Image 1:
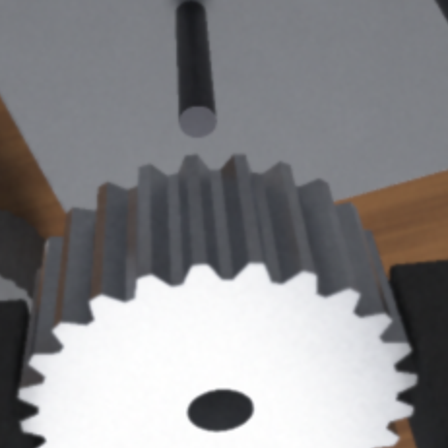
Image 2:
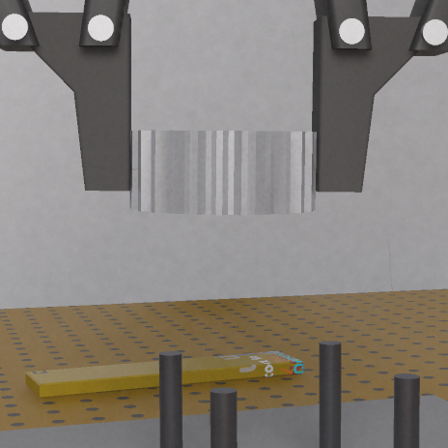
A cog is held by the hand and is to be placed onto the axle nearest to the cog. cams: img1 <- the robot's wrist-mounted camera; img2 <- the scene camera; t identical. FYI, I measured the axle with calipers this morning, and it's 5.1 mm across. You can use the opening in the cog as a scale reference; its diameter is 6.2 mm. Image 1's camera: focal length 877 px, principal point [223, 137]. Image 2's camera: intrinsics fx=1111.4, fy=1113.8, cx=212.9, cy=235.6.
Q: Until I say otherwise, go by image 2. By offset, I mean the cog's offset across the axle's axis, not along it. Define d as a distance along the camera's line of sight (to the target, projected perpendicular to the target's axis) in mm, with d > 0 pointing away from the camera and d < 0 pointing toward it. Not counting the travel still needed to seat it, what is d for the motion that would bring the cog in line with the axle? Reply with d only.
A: -2.1
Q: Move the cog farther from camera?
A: No
